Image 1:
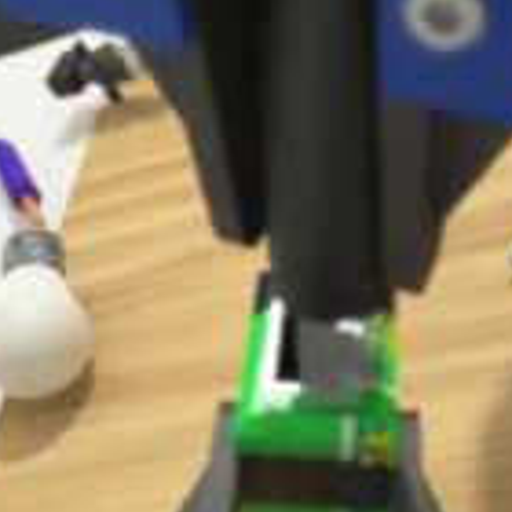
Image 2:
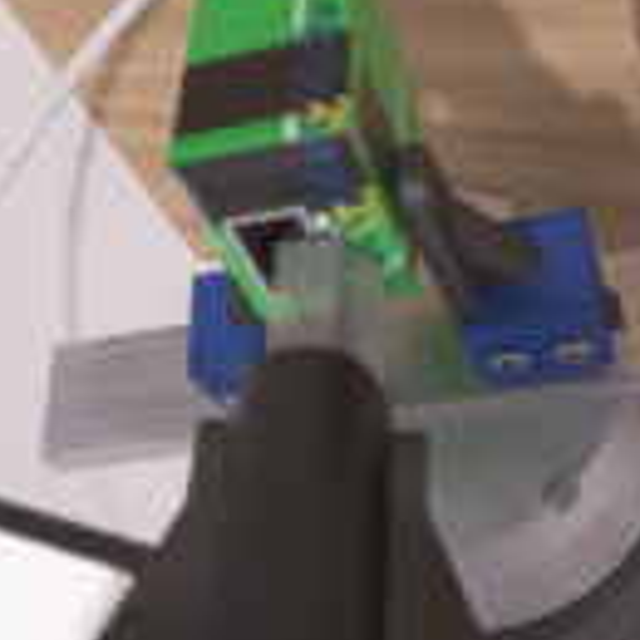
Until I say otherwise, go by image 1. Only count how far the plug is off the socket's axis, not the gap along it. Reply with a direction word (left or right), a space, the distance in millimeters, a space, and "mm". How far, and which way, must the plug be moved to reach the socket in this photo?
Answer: left 3.2 mm

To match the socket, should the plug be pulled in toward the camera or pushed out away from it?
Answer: Pushed out

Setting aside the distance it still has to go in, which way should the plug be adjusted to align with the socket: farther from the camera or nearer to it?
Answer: Farther

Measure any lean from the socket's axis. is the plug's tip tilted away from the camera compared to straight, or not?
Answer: no

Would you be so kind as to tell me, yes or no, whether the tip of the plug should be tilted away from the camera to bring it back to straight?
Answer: Yes

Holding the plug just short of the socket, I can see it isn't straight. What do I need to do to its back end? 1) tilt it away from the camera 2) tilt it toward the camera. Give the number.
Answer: 2
